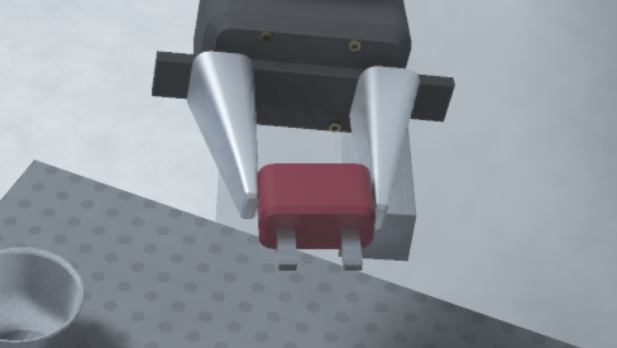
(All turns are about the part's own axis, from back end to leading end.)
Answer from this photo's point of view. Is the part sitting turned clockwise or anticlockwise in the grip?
anticlockwise

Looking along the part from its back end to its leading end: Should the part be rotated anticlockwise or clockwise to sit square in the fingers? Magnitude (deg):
7.0° anticlockwise

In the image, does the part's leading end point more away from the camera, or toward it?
toward

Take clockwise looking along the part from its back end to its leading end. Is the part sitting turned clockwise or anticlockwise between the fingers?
clockwise
